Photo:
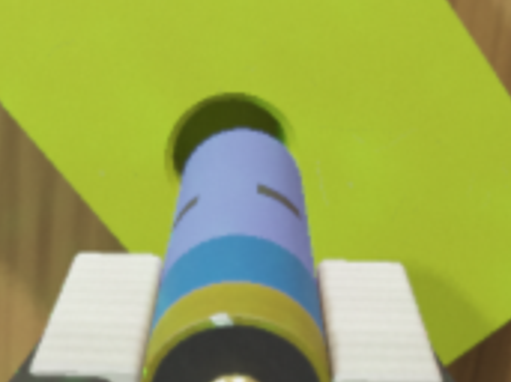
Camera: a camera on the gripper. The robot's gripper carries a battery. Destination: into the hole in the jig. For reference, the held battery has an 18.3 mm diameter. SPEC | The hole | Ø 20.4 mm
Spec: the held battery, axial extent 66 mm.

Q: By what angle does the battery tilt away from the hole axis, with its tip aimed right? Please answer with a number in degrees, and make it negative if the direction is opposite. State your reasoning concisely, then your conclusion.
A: Tip at (242, 187)
50 mm back along its center line: (237, 332)
If it were straight, that would be at (286, 320)
The difference has a component of 50.5 px left
At about 9.34 px/mm, that's 50.5 / 9.34 = 5.4 mm
Its tail end leans asin(5.4 / 50) = 6° that way, so its tip points right
Answer: 6
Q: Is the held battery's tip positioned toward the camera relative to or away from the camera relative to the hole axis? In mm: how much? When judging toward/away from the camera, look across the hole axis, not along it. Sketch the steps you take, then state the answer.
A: Tip at (242, 187), hole at (232, 159)
Gap along the axis ≈ 19.9 mm
Pushed straight in, it lands at (231, 154)
Its miss has a component of 4.9 px toward the camera
Scale that way ≈ 5.62 px/mm
Offset = 4.9 / 5.62 = 0.9 mm
Answer: toward, 0.9 mm
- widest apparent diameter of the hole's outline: 119 px
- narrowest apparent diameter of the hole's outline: 114 px
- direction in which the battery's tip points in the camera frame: [0.00, -0.40, 0.91]
